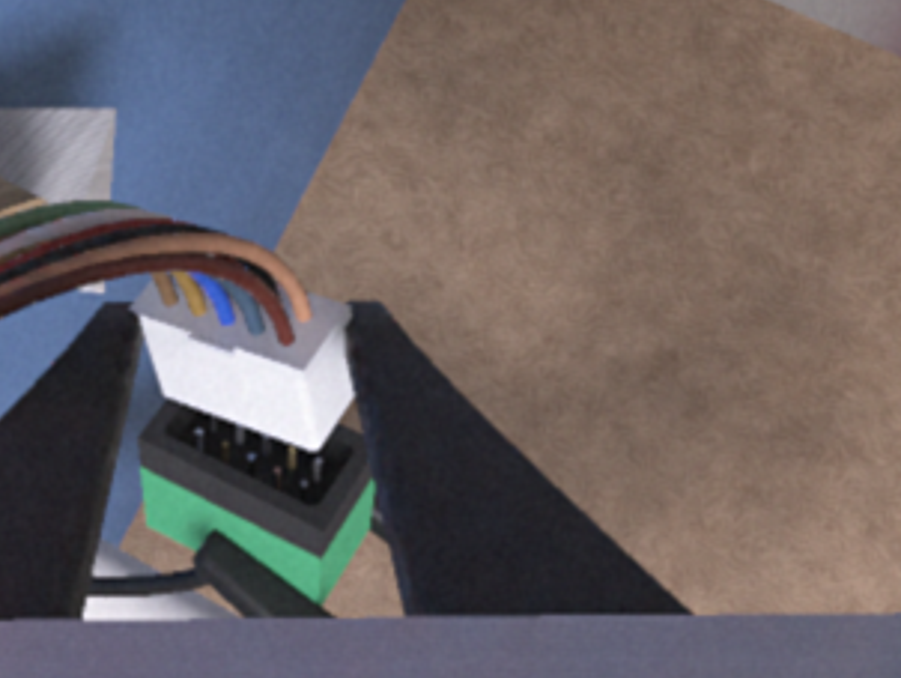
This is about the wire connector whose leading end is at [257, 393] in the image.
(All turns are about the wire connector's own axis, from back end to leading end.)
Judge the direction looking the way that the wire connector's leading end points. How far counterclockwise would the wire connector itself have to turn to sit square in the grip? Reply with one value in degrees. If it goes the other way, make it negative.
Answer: 31

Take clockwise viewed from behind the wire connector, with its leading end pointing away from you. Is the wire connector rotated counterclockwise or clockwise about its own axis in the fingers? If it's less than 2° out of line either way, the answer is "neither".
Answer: Clockwise

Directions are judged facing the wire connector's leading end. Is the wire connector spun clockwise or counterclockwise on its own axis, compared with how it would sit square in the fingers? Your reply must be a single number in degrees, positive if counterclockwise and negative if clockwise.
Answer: 31
